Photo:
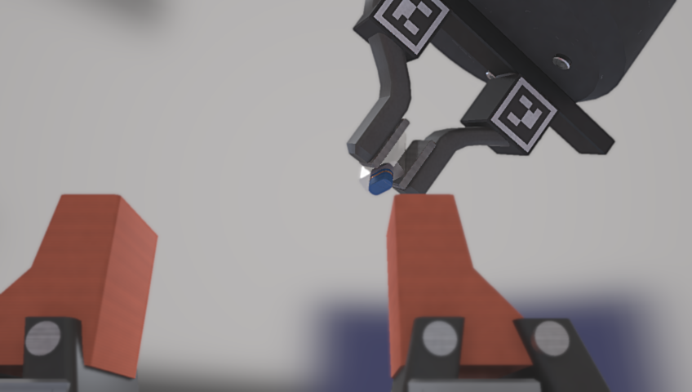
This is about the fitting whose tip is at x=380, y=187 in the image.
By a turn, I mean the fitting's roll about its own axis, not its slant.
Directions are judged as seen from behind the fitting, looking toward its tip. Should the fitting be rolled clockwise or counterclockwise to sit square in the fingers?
Clockwise
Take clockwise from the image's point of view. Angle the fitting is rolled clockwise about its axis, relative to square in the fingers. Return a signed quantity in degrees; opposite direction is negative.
16
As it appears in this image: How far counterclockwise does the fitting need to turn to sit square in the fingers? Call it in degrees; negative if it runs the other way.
16
